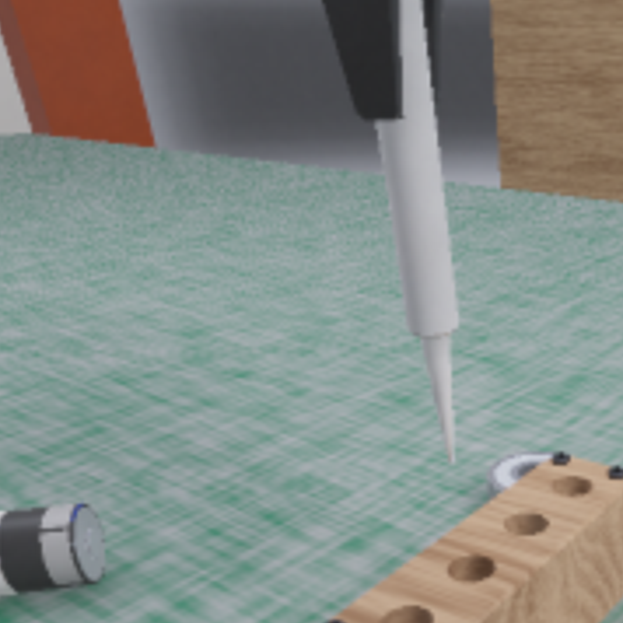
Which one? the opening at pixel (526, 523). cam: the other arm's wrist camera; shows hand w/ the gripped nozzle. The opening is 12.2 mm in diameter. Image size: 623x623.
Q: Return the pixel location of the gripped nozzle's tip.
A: (451,462)
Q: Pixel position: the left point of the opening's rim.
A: (503,525)
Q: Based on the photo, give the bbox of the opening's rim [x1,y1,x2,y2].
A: [503, 512, 548, 535]
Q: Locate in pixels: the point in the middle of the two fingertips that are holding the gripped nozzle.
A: (400,115)
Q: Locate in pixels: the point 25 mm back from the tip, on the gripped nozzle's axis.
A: (440,376)
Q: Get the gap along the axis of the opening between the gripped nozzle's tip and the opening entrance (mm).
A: 10.0
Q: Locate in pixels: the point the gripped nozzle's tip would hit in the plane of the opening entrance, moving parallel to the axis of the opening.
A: (454,493)
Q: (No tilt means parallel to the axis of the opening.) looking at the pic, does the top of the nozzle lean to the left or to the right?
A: left
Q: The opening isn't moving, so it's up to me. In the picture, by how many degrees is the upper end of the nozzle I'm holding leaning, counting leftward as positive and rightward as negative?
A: 1.8°
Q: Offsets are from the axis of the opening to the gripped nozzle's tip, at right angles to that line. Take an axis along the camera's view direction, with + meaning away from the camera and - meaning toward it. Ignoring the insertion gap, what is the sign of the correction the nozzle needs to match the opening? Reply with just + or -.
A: -
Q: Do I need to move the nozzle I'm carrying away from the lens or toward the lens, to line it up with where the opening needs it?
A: I need to move it toward the lens.
